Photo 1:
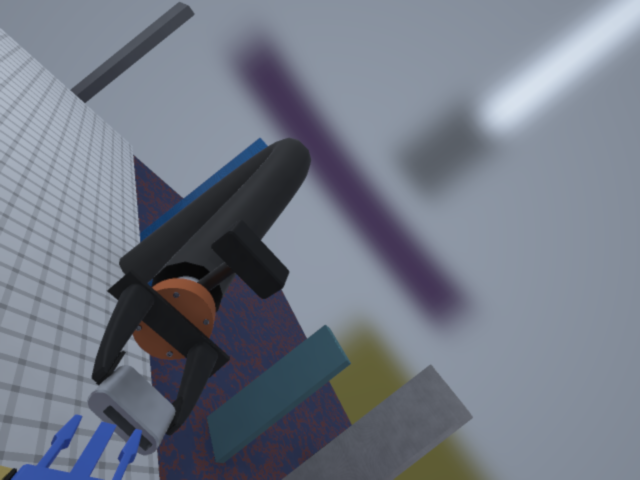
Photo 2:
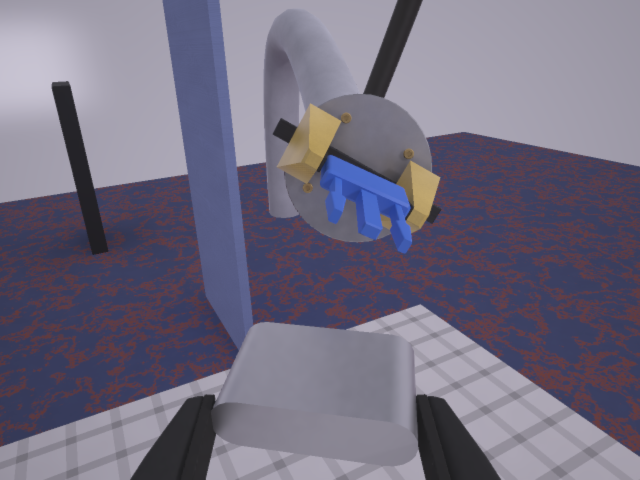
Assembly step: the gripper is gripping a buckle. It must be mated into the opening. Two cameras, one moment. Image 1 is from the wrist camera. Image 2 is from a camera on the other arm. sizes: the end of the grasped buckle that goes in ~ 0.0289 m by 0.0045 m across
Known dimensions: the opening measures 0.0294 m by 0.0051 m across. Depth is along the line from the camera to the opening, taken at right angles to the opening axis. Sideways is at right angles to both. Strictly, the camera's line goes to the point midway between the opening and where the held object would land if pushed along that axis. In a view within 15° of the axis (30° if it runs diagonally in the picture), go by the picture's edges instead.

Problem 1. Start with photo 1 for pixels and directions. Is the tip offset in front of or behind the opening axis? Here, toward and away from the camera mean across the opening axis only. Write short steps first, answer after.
Photo 1: tip at (107, 427), opening at (127, 428)
Photo 2: tip at (370, 231), opening at (315, 343)
Let g be the gap along the axis, d the offset away from photo 1's camera, and s the offset to the right in photo 1
s ≈ -7.4 mm
In photo 1 it looks 2.9 mm out along the axis: 0.61 g + 0.79 d + 0.02 s = 2.9
In photo 2 it looks 35.4 mm out along the axis: 0.65 g - 0.76 d + 0.01 s = 35.4
Solving: g = 31.1 mm, d = -20.1 mm
Answer: in front

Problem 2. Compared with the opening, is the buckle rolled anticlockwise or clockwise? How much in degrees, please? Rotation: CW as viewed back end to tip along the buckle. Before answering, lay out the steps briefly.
Across its tip, its midline runs from (72, 419) to (140, 435)
Matched to the opening, that would run from (81, 407) to (132, 446)
So it's rolled about 25° anticlockwise
Answer: anticlockwise, 25°

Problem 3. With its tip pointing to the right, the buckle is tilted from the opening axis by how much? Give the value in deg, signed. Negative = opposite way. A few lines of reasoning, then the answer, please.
Tip at (107, 427)
20 mm back along its center line: (84, 467)
If it were straight, that would be at (78, 463)
The difference has a component of 7.1 px to the right
At about 2.97 px/mm, that's 7.1 / 2.97 = 2.4 mm
Its back end leans asin(2.4 / 20) = 7° that way, so its tip points to the left
Answer: -7

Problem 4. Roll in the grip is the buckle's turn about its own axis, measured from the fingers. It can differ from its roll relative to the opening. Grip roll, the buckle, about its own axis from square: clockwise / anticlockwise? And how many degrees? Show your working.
Across its tip, its midline runs from (72, 419) to (140, 435)
Square in the fingers, that would run from (72, 420) to (141, 433)
So it's rolled about 3° clockwise
Answer: clockwise, 3°

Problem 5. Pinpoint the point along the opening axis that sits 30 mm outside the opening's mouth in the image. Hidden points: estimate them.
(95, 474)

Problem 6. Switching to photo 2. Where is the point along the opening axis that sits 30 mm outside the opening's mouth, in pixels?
(331, 282)

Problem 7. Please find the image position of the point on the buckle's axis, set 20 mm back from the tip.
(366, 204)

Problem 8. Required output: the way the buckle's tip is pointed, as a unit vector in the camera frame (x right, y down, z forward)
[-0.04, 0.46, -0.89]

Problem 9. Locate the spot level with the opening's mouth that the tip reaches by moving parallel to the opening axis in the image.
(363, 288)

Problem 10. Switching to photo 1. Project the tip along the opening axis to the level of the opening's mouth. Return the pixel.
(139, 387)

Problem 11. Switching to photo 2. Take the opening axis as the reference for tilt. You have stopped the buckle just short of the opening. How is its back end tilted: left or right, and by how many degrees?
Left, 7°

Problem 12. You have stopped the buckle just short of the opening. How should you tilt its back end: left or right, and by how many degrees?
Right, 7°

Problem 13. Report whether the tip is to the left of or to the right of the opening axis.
right

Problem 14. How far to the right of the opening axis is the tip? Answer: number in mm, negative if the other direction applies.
8.9
